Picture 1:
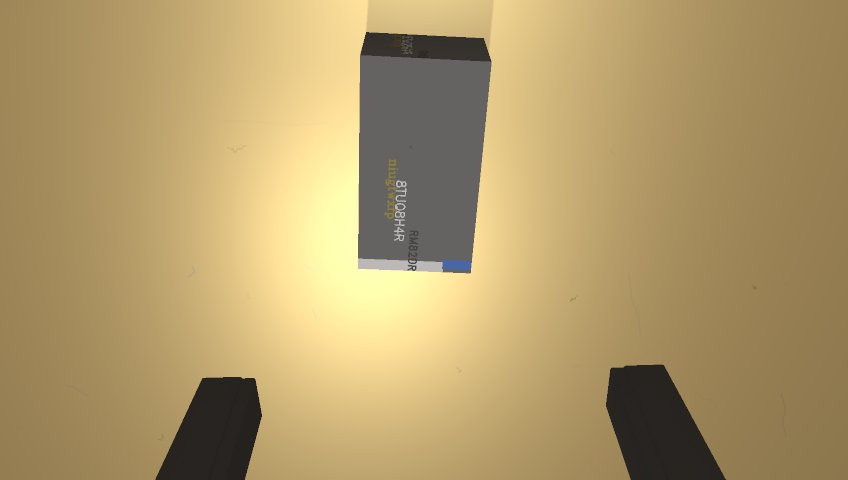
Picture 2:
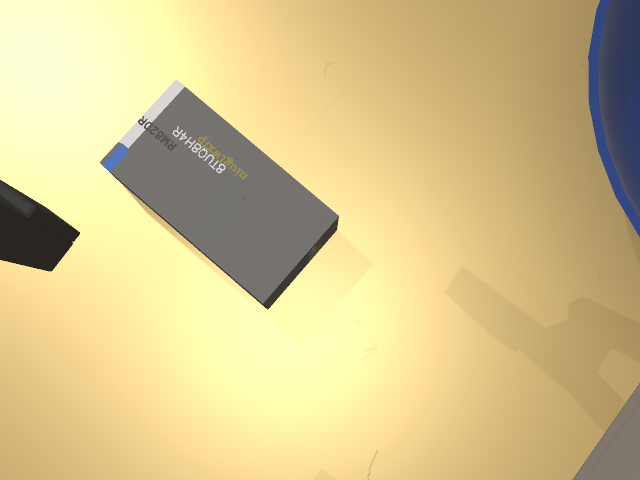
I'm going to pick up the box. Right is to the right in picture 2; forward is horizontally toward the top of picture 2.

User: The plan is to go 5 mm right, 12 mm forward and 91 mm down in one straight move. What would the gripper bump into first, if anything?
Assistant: Nothing
